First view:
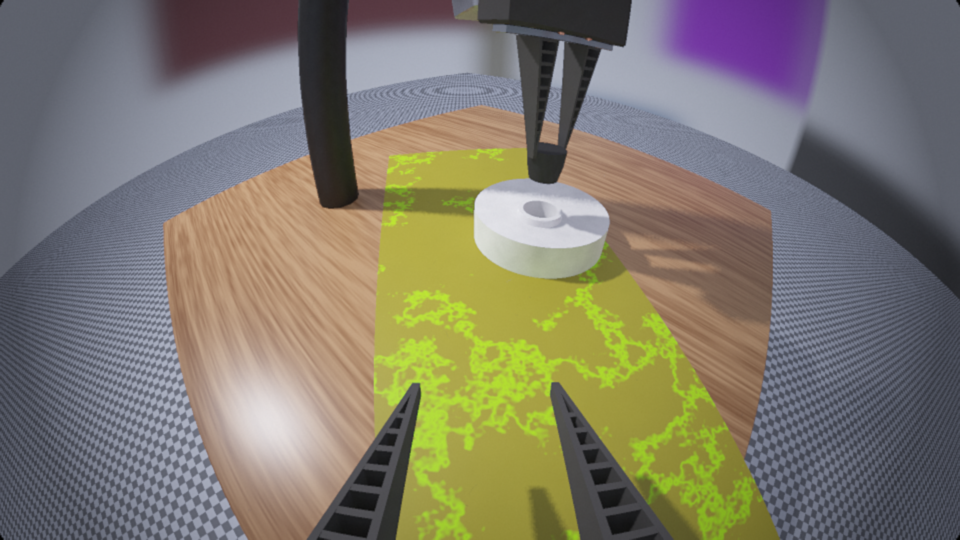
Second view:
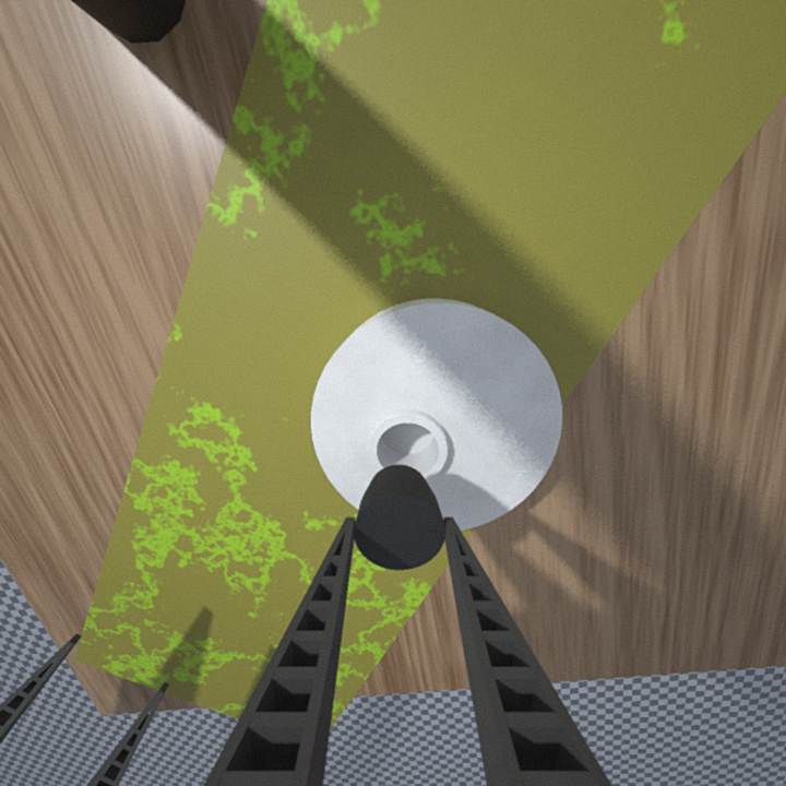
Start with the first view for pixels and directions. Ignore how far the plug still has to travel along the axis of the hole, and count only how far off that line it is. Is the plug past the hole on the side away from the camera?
No

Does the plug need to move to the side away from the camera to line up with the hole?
Yes

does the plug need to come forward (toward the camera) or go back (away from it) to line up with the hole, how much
back, 4 mm

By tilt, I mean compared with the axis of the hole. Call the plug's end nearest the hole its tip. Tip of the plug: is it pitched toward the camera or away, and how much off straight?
Toward, 2°

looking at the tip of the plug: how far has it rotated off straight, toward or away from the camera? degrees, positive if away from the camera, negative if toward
-2°

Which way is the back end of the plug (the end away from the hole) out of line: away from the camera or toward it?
Away from the camera

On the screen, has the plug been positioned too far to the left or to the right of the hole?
It has been positioned too far to the left.

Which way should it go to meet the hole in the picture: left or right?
Right

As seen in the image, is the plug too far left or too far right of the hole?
Too far left
